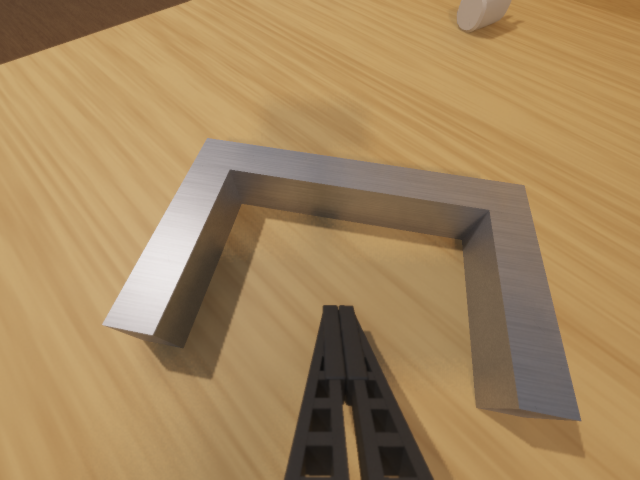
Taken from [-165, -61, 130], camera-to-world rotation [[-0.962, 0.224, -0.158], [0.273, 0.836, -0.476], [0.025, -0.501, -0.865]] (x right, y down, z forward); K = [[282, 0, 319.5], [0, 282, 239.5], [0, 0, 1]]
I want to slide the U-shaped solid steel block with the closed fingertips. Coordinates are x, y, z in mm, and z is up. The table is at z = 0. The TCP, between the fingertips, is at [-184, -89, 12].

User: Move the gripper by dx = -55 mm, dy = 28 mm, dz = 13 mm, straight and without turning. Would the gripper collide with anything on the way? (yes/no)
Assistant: yes

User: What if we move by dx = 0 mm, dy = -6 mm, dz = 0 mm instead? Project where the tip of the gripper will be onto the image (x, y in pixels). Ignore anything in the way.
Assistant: [333, 302]

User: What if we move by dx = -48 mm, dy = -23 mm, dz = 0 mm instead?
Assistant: [417, 244]

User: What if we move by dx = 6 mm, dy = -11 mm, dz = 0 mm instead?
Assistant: [316, 294]

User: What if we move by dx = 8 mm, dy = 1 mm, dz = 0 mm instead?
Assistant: [319, 323]

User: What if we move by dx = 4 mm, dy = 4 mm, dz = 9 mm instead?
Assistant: [332, 323]
